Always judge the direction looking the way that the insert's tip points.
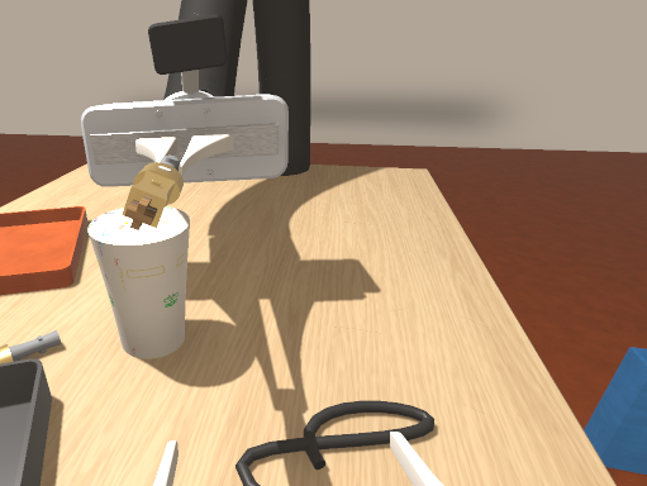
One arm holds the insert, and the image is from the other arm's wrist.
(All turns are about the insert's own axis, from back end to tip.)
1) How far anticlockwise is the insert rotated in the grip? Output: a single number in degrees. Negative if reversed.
+25
